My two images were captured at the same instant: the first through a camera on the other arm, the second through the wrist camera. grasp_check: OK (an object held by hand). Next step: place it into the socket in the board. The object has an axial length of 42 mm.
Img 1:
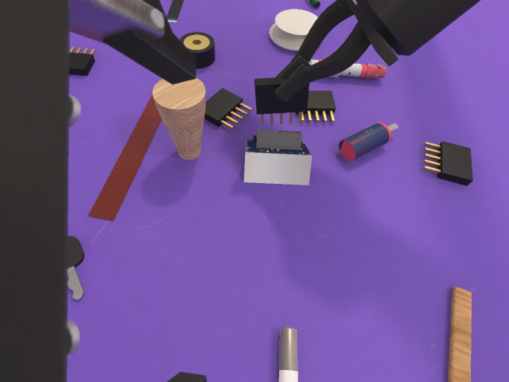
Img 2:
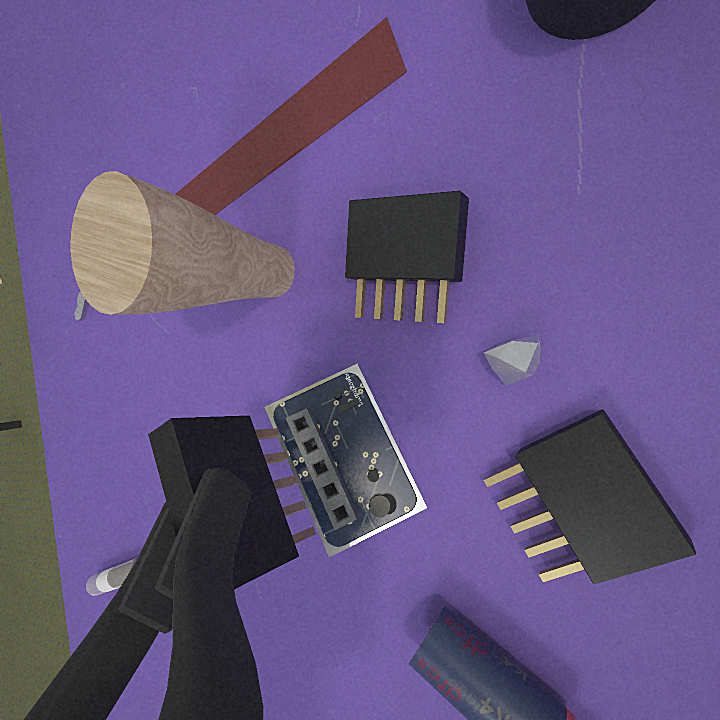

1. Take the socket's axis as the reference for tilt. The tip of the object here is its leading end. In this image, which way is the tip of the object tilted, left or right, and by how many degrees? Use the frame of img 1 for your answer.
Right, 3.8 degrees

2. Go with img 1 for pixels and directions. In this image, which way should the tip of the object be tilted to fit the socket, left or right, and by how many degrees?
Left, 3.8 degrees

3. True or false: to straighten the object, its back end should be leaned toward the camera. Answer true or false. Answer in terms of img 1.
false

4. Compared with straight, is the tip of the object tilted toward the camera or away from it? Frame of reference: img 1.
The tip is tilted 28.5° away from the camera.

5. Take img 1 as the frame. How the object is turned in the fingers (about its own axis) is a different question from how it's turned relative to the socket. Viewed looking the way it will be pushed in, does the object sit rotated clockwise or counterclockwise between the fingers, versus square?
clockwise

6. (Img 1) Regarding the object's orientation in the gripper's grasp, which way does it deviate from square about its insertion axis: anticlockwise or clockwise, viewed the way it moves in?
Clockwise

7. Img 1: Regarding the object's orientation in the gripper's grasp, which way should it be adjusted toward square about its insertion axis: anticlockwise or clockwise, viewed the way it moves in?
Anticlockwise

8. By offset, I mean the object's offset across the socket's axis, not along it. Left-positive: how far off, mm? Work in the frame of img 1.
-1 mm

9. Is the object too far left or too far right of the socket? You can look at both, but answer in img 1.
right

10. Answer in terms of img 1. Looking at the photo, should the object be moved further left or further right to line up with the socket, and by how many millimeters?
Further left, 1 mm

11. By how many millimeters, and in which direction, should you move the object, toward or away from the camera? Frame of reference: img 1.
8 mm away from the camera

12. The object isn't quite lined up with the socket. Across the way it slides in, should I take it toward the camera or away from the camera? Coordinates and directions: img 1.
away

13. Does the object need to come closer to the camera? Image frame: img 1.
No.
